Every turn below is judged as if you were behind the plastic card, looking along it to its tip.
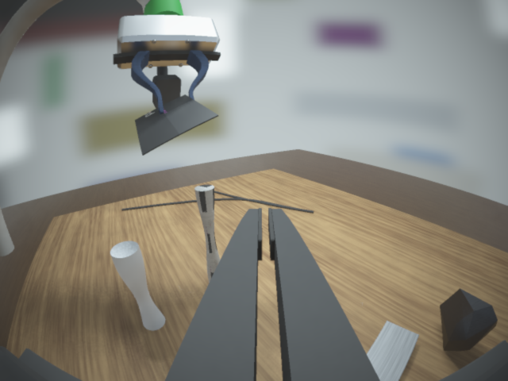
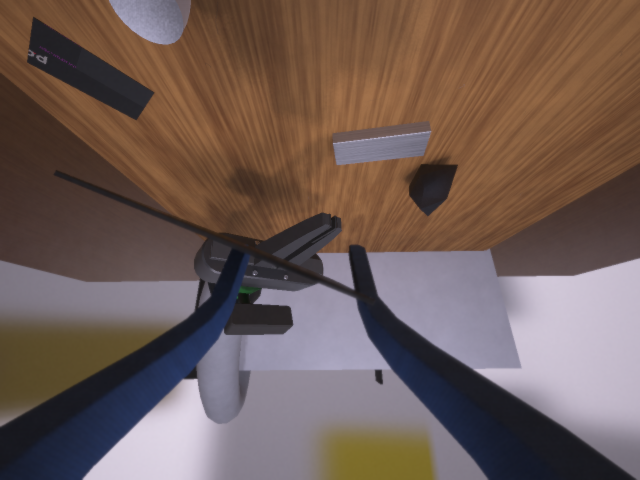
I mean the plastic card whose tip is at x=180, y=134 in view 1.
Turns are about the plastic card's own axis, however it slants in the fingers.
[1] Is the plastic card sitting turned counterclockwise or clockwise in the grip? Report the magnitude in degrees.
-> clockwise, 22°

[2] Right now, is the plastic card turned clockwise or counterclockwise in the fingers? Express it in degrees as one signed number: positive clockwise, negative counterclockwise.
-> 22
